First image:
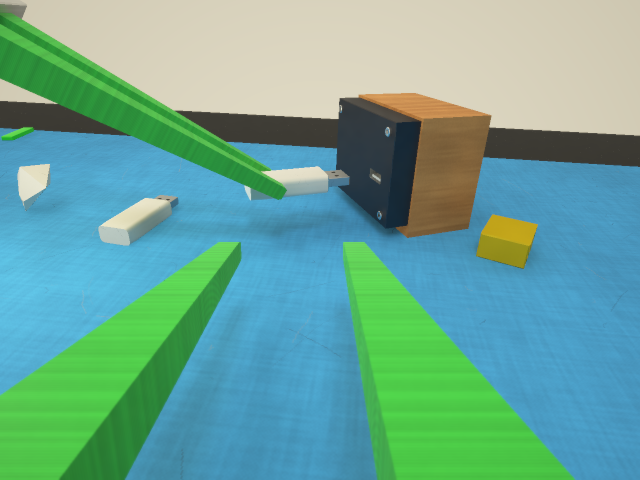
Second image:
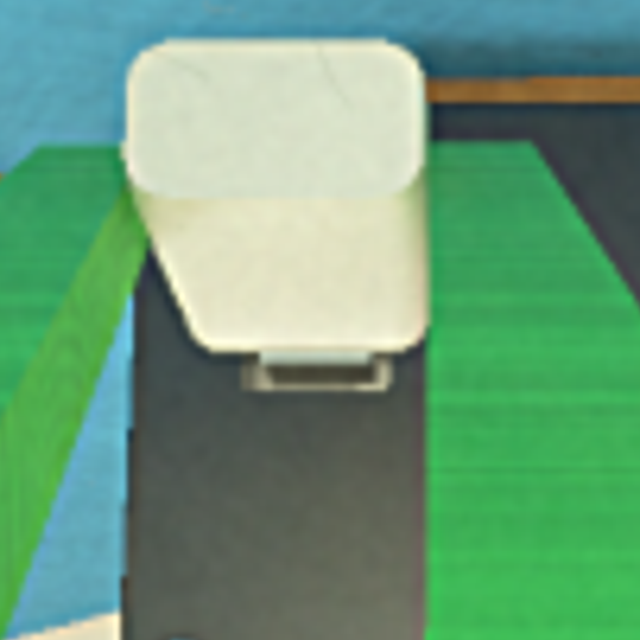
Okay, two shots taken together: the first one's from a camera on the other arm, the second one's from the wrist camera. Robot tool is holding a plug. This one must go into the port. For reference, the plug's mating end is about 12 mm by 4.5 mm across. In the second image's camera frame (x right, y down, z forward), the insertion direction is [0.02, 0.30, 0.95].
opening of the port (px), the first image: (375, 176)
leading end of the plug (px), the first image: (345, 177)
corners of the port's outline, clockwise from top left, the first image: (370, 167), (381, 175), (380, 184), (369, 177)
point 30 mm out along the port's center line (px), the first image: (321, 181)
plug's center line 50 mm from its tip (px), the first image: (249, 186)
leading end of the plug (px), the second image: (317, 325)
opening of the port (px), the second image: (315, 361)
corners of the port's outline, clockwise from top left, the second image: (243, 332), (388, 331), (388, 391), (241, 391)
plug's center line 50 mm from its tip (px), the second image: (275, 123)
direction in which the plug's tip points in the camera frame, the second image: [0.00, 0.31, 0.95]
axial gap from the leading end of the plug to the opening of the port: 1.67 cm
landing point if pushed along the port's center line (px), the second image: (331, 367)
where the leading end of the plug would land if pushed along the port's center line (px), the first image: (374, 174)
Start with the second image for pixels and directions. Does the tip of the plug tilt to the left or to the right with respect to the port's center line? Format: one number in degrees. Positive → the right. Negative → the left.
-1
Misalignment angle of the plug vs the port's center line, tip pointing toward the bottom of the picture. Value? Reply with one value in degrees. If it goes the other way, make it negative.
1
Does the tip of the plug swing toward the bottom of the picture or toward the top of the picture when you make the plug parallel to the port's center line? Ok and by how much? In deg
up, 1 degree
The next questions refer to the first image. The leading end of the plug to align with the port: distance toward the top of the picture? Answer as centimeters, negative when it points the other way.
-0.10
